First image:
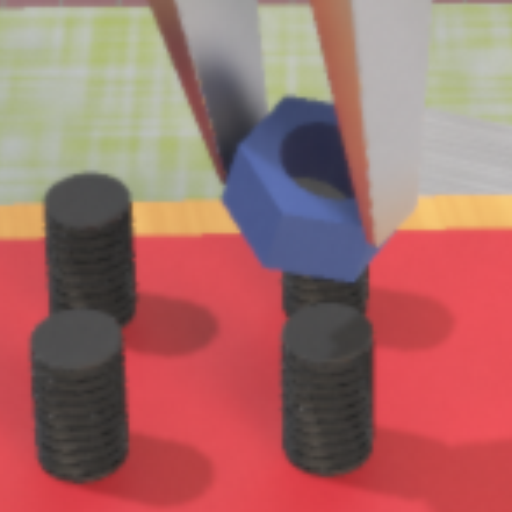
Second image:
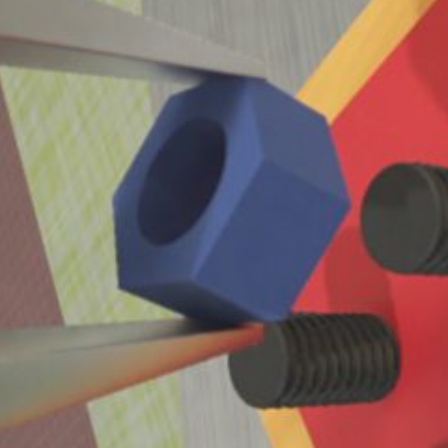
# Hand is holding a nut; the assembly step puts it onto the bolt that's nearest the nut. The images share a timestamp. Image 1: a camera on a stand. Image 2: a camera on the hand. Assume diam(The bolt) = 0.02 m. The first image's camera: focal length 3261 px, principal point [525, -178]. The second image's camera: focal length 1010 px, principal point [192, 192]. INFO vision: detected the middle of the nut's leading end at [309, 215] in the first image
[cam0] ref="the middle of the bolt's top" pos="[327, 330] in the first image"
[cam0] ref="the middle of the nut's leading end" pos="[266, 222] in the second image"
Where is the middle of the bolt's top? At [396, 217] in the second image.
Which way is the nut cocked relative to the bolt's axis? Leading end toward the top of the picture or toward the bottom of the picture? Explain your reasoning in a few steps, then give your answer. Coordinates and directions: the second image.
Leading end at [266, 222]
10 mm back along its center line: [216, 198]
If it were straight, that would be at [213, 218]
The difference has a component of 20.6 px toward the top of the picture
At about 6.77 px/mm, that's 20.6 / 6.77 = 3.0 mm
Its tail end leans asin(3.0 / 10) = 17° that way, so its leading end points toward the bottom of the picture
So: Down
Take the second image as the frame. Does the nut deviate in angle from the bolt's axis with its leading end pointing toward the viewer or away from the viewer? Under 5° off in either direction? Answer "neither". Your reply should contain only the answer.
neither
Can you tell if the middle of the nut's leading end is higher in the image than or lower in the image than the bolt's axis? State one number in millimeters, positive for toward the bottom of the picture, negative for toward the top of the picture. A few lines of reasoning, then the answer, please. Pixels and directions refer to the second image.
Leading end at [266, 222], bolt at [396, 217]
Gap along the axis ≈ 30.0 mm
Pushed straight on, it lands at [404, 233]
Its miss has a component of 15.9 px toward the bottom of the picture
Scale that way ≈ 5.86 px/mm
Offset = 15.9 / 5.86 = 2.7 mm
So: 2.7
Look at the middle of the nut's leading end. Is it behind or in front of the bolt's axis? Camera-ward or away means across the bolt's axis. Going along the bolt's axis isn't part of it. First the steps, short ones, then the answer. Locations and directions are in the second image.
The second image: leading end at [266, 222], bolt at [396, 217]
The first image: leading end at [309, 215], bolt at [327, 330]
Let g be the gap along the axis, d the offset away from the second image's camera, and s the offset downward in the second image
s ≈ 2.7 mm
In the second image it looks 19.3 mm out along the axis: 0.7 g + 0.72 d - 0.01 s = 19.3
In the first image it looks -3.5 mm across the axis (right is positive): 0.65 d - 0.76 s = -3.5
Solving: g = 29.9 mm, d = -2.2 mm
So: In front
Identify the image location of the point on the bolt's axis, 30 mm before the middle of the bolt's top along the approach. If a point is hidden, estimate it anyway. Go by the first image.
[326, 215]
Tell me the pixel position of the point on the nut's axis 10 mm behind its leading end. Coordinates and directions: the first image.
[320, 183]
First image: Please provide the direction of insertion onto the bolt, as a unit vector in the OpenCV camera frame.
[-0.02, 0.86, 0.51]
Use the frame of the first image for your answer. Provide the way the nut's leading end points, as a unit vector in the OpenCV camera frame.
[-0.28, 0.73, 0.63]
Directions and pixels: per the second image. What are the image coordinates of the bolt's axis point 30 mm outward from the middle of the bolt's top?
[258, 204]
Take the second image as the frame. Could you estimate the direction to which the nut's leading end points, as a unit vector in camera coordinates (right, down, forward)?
[0.77, 0.38, 0.51]
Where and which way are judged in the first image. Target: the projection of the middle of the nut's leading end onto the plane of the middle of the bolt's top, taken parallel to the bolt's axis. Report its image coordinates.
[310, 330]
